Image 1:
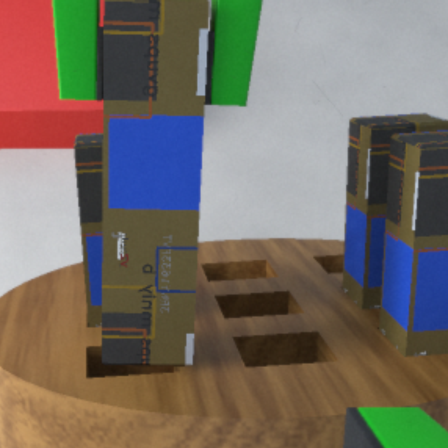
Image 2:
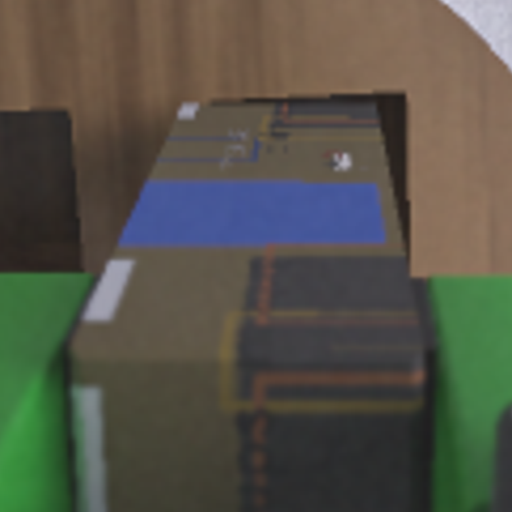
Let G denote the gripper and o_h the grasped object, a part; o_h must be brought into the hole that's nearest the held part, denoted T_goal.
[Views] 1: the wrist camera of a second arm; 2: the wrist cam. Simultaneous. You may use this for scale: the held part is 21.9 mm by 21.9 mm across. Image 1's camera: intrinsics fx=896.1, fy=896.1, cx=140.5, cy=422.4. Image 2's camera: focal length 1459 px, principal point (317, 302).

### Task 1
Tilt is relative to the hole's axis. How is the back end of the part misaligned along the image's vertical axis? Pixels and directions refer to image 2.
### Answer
Tilted down

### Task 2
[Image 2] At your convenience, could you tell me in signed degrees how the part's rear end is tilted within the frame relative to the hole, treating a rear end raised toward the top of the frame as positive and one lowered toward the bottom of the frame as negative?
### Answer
-2°

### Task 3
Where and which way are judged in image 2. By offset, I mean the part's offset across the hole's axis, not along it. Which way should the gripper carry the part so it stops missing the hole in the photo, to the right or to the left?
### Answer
It should carry it to the right.

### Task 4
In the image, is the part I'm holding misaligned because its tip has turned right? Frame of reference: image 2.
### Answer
Yes

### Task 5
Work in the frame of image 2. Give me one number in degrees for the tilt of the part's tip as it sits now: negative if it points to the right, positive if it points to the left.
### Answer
-4°

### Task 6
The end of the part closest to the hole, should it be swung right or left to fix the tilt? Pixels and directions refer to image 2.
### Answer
It should be swung left.

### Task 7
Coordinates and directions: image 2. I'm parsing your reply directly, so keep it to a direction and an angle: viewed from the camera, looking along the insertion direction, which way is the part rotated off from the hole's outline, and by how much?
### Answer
clockwise 2°

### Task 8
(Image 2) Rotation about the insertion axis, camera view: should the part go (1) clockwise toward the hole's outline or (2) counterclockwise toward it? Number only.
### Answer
2

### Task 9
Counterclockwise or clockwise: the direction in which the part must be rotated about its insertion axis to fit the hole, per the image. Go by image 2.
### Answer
counterclockwise
